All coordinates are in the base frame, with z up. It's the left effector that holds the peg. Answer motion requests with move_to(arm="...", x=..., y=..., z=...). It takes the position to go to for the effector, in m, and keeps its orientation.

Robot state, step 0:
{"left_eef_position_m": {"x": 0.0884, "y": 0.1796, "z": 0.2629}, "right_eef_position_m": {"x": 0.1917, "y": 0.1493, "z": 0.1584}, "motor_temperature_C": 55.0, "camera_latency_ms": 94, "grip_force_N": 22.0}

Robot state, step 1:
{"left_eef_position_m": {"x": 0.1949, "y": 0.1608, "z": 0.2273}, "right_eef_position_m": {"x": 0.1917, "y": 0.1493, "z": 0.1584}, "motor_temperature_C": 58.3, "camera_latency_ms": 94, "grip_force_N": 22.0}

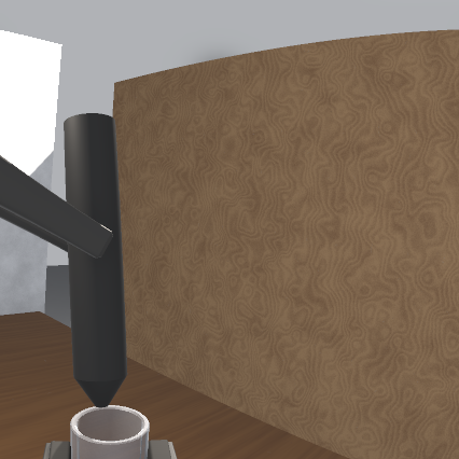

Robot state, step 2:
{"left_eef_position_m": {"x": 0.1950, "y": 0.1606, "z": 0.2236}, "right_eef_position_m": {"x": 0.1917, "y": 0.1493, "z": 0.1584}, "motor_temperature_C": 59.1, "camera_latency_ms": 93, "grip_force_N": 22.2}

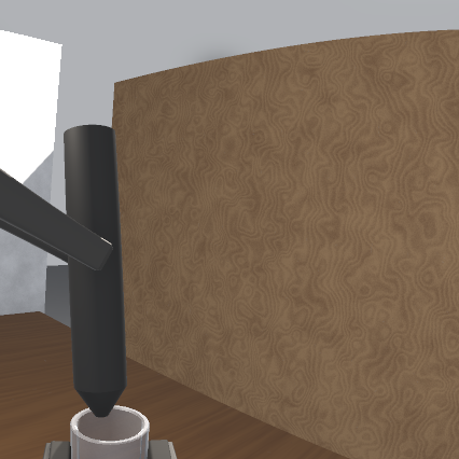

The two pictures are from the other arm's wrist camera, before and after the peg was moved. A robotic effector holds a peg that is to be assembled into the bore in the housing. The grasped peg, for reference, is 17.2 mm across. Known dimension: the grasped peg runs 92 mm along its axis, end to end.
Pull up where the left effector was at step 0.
{"x": 0.0884, "y": 0.1796, "z": 0.2629}

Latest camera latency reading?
93 ms
